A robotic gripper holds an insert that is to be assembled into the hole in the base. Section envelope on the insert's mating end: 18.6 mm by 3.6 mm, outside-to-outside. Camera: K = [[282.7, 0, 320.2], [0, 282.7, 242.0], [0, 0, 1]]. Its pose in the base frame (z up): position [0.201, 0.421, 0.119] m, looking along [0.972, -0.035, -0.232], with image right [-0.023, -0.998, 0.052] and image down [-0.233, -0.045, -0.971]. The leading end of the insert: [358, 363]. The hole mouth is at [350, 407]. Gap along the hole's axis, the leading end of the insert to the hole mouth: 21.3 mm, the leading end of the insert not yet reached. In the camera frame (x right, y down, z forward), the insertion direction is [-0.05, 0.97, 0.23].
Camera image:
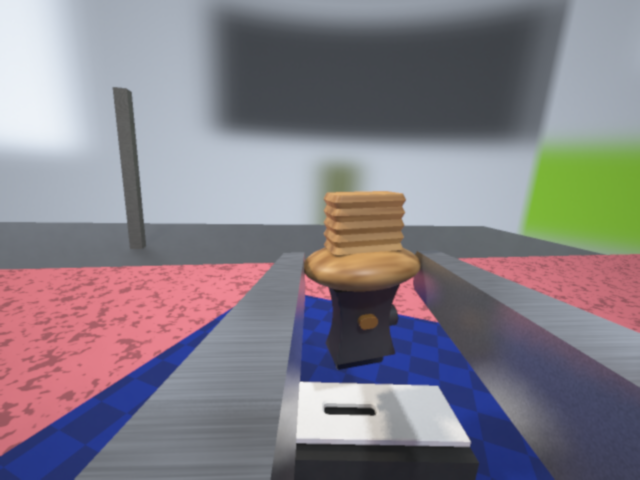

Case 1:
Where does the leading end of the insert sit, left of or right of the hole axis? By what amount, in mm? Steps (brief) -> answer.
Tip at [358, 363], hole at [350, 407]
Gap along the axis ≈ 21.3 mm
Pushed straight in, it lands at [354, 410]
Its miss has a component of 4.5 px right
Scale that way ≈ 2.61 px/mm
Offset = 4.5 / 2.61 = 1.7 mm
Final answer: Right, 1.7 mm

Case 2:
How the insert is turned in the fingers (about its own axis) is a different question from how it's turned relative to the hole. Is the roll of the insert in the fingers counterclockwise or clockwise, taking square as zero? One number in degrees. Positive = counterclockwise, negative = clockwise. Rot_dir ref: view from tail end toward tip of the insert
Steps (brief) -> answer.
Across its tip, its midline runs from [336, 367] to [380, 359]
Square in the fingers, that would run from [335, 363] to [382, 362]
So it's rolled about 13° counterclockwise
Final answer: +13

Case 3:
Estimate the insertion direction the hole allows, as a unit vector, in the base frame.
[0.00, 0.00, -1.00]

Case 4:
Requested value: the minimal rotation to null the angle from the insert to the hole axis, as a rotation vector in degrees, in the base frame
[3, 1, 0]

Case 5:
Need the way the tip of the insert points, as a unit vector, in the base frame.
[0.01, -0.06, -1.00]

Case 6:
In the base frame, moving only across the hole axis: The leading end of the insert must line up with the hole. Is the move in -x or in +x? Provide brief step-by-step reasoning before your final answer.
Move right ≈ -1.7 mm, along [-0.20, -0.98, 0.00]
Move away from the camera ≈ 1.2 mm, along [0.98, -0.20, 0.00]
x: -1.7 × -0.2 + 1.2 × 0.98 = 1.5 mm
Final answer: +x

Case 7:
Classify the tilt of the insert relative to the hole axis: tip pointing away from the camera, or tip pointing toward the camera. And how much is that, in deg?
Away, 1 degree

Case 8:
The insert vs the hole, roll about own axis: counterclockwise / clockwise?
Counterclockwise

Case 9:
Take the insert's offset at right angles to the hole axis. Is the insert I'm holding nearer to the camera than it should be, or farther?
It's nearer than it should be.

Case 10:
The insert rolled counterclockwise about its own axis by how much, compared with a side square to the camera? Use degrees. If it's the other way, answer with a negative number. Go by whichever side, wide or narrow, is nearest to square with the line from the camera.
+23

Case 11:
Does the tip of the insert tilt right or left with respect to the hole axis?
Right

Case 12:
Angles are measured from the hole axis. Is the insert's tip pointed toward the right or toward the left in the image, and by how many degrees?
Toward the right, 3°
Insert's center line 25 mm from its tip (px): [360, 301]
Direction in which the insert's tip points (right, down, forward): [0.01, 0.97, 0.25]
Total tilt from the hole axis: 4 degrees
